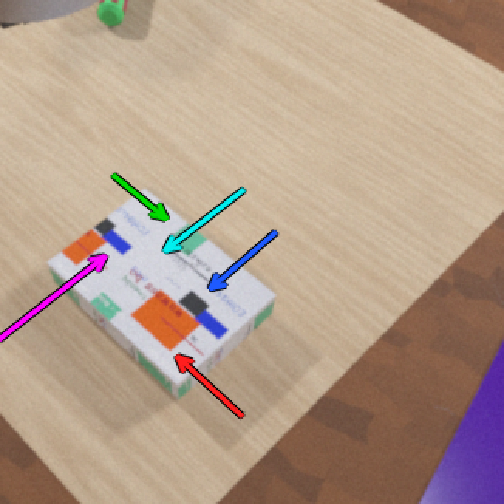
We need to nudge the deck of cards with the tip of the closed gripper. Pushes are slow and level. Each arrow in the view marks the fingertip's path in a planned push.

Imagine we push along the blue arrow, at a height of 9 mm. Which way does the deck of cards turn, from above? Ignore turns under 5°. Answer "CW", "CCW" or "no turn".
CW
